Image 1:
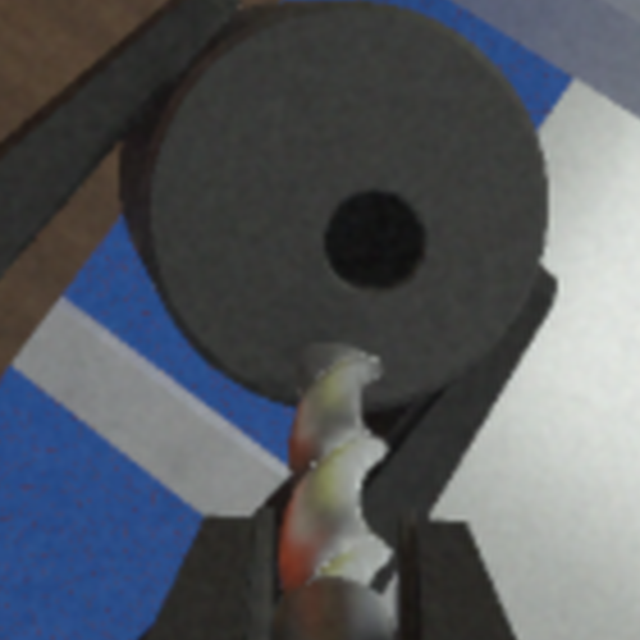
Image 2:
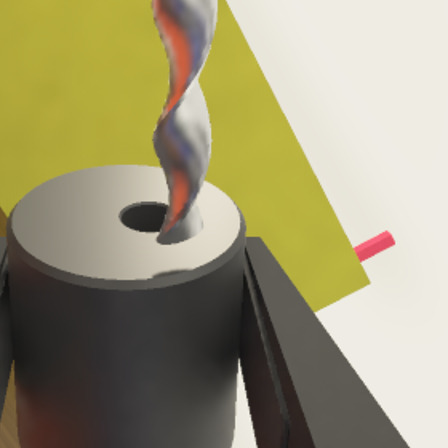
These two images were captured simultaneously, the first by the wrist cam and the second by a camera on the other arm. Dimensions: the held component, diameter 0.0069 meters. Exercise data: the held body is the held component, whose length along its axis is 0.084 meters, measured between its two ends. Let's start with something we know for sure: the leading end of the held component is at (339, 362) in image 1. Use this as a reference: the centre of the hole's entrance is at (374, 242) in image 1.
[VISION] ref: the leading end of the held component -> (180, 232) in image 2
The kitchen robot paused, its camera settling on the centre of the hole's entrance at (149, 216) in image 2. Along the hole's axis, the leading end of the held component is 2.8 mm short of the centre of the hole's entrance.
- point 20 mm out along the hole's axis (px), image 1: (424, 274)
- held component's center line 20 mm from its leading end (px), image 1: (336, 456)
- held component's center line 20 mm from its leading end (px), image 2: (182, 99)
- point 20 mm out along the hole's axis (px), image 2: (151, 81)
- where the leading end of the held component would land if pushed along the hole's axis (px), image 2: (179, 252)
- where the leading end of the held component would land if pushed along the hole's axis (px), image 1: (333, 356)
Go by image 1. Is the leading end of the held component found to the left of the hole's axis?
yes
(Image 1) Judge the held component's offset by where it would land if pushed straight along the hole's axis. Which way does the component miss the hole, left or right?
left
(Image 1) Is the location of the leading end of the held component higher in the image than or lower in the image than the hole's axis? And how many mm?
9.2 mm lower
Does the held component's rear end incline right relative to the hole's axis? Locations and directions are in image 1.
no
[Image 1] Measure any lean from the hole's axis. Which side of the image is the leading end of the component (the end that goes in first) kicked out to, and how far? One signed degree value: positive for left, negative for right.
-9°
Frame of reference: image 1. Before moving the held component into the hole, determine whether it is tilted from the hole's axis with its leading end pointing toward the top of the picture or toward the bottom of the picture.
up
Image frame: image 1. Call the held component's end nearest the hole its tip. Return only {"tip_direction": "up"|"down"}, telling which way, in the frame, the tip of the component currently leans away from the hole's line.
{"tip_direction": "up"}
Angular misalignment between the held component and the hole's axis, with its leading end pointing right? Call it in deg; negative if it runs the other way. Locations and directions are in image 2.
1
